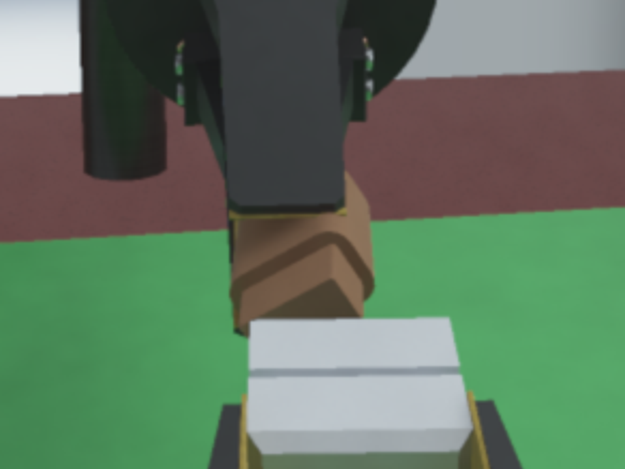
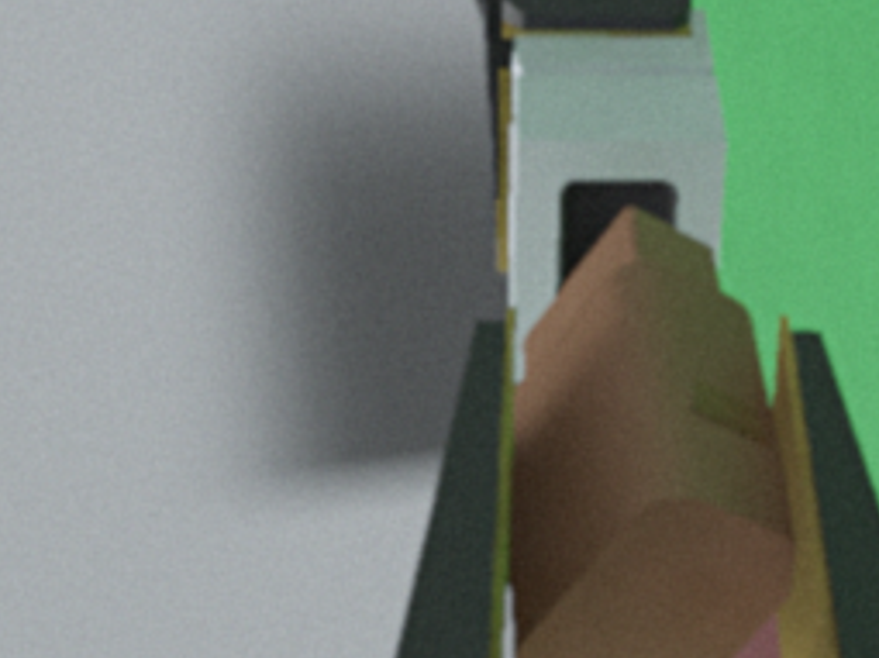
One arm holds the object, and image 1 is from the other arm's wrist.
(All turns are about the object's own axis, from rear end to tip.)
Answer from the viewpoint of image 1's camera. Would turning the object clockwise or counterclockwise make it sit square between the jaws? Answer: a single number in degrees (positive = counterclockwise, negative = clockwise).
-32
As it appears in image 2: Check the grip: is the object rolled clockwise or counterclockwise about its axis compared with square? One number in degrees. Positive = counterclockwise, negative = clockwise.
-32
